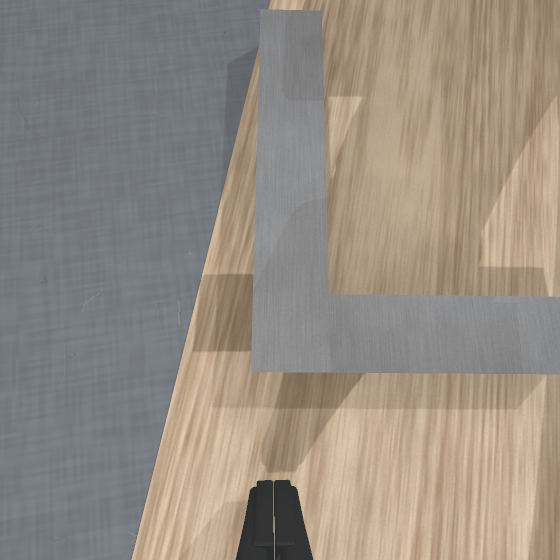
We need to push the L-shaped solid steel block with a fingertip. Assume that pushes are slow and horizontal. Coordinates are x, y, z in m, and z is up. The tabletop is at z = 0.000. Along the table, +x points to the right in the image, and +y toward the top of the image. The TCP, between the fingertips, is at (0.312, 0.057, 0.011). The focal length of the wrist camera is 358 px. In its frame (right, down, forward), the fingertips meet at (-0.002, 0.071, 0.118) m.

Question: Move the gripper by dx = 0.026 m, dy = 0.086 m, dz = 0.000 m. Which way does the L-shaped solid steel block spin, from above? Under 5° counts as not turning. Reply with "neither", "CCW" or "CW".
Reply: neither
